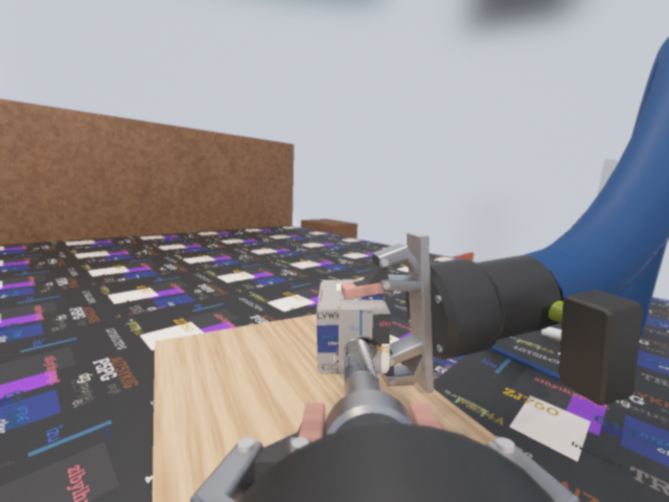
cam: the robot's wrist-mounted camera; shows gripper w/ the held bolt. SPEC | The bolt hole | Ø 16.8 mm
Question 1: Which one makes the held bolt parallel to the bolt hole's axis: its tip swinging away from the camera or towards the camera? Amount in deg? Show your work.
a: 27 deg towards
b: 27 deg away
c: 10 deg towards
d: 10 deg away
If it were straight, the held bolt would be seen about 29° from end-on
It's seen about 19° from end-on
Its rear end leans 29 - 19 = 10° towards the camera, so its tip points away from the camera
Final answer: c
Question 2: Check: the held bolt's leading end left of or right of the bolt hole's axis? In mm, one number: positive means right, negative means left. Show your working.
Tip at [356, 350], bolt hole at [363, 352]
Gap along the axis ≈ 2.3 mm
Pushed straight in, it lands at [356, 349]
Its miss has a component of 6.8 px left
Scale that way ≈ 1.67 px/mm
Offset = 6.8 / 1.67 = 4.1 mm
Final answer: -4.1
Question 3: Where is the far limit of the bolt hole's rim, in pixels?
[365, 364]
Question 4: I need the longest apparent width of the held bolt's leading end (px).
24 px
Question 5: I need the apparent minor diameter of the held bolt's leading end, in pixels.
24 px
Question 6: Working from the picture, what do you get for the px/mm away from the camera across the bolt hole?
1.5
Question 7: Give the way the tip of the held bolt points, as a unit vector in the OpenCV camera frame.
[0.02, -0.02, 1.00]
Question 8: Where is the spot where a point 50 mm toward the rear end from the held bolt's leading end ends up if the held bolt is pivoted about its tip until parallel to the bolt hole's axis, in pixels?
[364, 407]
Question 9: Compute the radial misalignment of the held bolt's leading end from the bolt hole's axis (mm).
5.0 mm
